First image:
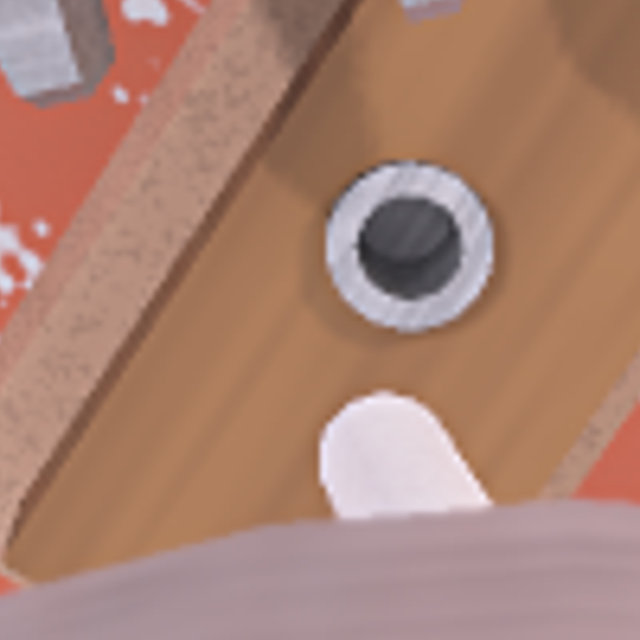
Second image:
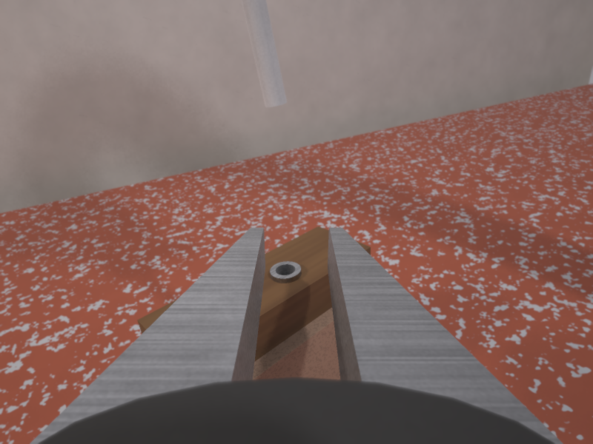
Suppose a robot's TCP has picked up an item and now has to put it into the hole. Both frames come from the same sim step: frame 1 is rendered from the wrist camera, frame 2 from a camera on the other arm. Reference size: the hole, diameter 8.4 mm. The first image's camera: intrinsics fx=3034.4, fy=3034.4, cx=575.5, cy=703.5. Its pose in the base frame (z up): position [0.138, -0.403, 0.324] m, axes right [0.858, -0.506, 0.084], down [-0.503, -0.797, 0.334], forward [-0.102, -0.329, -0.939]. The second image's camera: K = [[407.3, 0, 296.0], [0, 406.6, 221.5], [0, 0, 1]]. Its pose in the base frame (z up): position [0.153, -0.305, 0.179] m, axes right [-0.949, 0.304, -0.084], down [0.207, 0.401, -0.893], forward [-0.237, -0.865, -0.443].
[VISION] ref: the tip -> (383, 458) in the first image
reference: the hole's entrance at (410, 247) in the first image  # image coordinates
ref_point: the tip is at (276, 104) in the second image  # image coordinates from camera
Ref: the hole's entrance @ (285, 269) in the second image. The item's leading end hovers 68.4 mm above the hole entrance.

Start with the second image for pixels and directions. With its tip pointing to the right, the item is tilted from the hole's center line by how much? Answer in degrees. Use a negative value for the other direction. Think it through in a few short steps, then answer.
Tip at (276, 104)
30 mm back along its center line: (255, 7)
If it were straight, that would be at (265, 5)
The difference has a component of 10.7 px to the left
At about 3.22 px/mm, that's 10.7 / 3.22 = 3.3 mm
Its tail end leans asin(3.3 / 30) = 6° that way, so its tip points to the right
=> +6
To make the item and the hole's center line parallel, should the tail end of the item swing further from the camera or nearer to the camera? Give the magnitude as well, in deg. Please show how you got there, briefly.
If it were straight, the item would be seen about 80° from end-on
It's seen about 82° from end-on
Its tail end leans 82 - 80 = 2° further from the camera, so its tip points nearer to the camera
=> nearer, 2 deg
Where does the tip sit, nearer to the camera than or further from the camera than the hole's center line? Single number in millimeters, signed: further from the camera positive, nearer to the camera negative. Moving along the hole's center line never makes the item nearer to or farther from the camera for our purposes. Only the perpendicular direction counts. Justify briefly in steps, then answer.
Tip at (276, 104), hole at (285, 269)
Gap along the axis ≈ 68.4 mm
Pushed straight in, it lands at (293, 271)
Its miss has a component of 2.8 px nearer to the camera
Scale that way ≈ 1.31 px/mm
Offset = 2.8 / 1.31 = 2.1 mm
=> -2.1
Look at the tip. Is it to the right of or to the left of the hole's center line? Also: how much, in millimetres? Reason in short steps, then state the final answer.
Tip at (276, 104), hole at (285, 269)
Gap along the axis ≈ 68.4 mm
Pushed straight in, it lands at (293, 271)
Its miss has a component of 7.8 px to the right
Scale that way ≈ 2.39 px/mm
Offset = 7.8 / 2.39 = 3.3 mm
=> right, 3.3 mm
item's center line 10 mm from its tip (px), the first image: (409, 505)
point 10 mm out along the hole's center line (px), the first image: (414, 273)
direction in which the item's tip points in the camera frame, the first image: [-0.20, -0.33, 0.92]
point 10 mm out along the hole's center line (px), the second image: (283, 249)
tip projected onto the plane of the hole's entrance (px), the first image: (362, 234)
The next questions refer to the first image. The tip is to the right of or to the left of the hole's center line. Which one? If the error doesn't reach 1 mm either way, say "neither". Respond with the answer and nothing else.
left
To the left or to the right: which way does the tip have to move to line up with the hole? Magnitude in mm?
right, 3.7 mm
